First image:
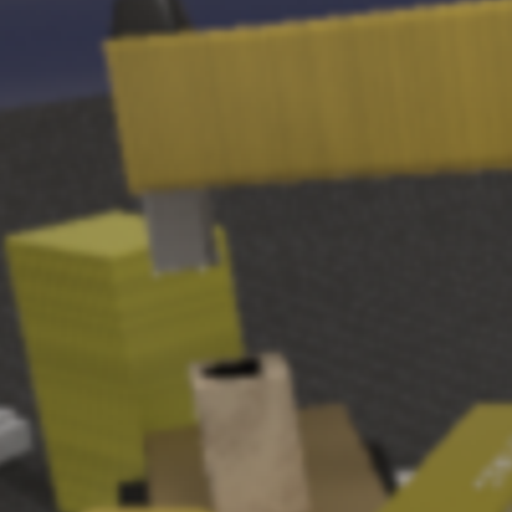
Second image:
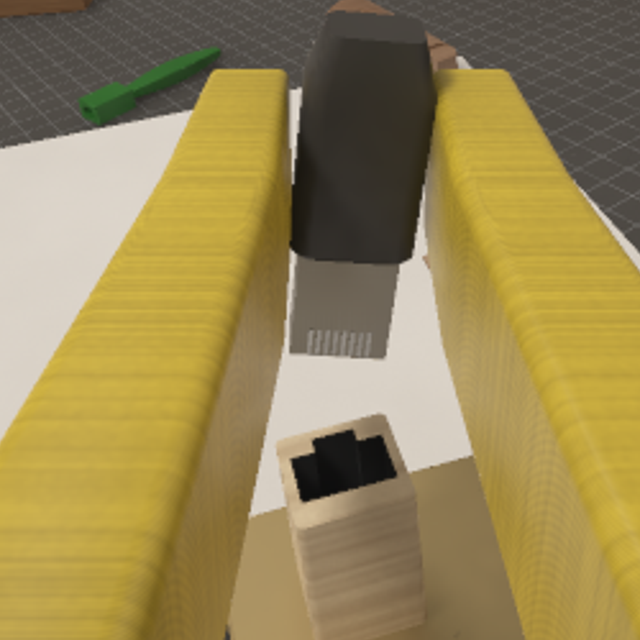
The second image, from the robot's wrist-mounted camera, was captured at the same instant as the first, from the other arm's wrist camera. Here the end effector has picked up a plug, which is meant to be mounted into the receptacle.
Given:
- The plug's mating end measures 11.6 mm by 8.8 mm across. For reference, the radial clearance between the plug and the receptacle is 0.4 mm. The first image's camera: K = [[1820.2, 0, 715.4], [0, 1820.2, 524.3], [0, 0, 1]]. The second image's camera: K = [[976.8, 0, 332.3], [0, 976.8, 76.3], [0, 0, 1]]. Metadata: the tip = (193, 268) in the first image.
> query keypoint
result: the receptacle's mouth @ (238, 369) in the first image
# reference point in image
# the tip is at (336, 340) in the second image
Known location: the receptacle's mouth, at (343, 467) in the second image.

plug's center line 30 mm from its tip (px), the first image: (160, 71)
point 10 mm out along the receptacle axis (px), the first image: (228, 308)
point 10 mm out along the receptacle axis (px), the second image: (334, 408)
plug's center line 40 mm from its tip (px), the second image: (375, 38)
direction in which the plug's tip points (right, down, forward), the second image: [-0.10, 0.91, 0.40]
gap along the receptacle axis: 16.5 mm
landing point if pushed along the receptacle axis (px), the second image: (349, 438)
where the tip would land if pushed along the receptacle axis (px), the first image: (210, 370)
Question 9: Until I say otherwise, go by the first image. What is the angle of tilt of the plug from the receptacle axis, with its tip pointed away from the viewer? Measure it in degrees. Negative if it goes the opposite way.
-12
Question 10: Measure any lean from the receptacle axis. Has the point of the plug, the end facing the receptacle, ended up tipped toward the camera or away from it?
Toward the camera
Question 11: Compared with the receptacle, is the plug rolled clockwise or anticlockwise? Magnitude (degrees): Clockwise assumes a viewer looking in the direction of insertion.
clockwise, 12°
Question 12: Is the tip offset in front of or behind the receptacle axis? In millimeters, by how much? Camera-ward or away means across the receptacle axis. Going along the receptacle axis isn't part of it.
behind, 1.8 mm
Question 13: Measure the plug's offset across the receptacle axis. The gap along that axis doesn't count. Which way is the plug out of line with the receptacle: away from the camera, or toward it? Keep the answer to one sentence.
It is out of line away from the camera.
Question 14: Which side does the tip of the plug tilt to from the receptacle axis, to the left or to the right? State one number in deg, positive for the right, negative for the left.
0
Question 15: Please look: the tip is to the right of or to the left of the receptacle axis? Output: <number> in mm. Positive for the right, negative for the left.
-4.3
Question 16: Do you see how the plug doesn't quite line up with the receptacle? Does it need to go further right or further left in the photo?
It needs to go further right.
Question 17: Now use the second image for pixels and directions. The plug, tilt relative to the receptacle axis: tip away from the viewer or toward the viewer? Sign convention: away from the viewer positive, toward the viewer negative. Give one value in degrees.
-1
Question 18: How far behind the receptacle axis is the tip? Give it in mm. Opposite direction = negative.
4.5
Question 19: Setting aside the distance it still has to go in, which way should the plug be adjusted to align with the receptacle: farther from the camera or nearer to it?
Nearer
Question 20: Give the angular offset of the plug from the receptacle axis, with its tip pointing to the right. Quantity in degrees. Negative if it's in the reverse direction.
-12
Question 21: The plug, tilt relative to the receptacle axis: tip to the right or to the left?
left
